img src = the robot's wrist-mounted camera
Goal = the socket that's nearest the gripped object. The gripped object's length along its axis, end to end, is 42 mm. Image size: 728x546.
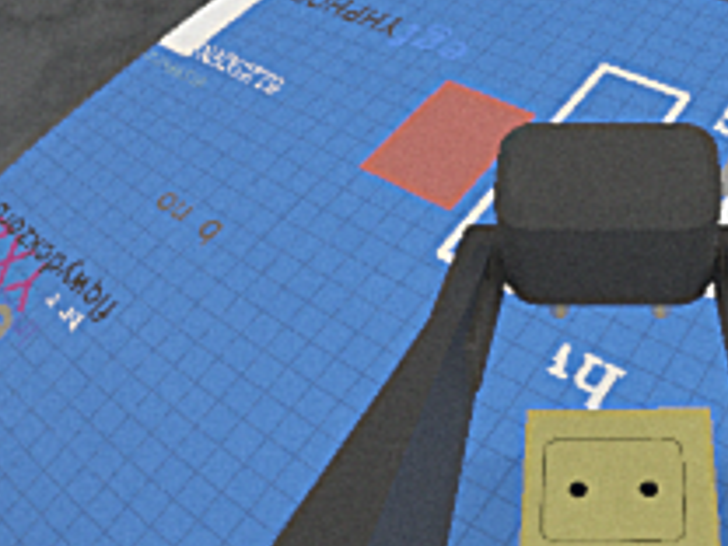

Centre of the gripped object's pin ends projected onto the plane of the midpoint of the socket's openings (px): (613, 490)

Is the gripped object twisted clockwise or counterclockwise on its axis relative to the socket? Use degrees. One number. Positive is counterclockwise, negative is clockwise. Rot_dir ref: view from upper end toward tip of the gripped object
-1

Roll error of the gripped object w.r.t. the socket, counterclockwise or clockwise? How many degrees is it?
Clockwise, 1°

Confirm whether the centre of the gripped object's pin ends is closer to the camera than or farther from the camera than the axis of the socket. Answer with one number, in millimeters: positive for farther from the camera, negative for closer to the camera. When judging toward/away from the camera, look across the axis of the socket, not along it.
-0.2

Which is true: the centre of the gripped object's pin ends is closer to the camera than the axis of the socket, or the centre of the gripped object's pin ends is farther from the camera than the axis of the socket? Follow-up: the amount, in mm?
Closer, 0.2 mm

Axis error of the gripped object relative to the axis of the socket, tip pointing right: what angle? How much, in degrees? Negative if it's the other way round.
0
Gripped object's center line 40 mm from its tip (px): (607, 170)

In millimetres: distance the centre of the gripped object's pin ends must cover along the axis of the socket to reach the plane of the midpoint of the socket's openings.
Unclear from this far: probably 82 to 107 mm. A closer look would help.
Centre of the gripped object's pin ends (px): (610, 310)
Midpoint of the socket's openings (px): (613, 489)

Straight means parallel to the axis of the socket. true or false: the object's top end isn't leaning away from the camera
true

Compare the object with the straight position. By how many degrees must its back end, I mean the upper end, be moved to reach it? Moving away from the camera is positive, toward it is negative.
+3°
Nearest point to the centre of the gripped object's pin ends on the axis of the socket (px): (610, 309)
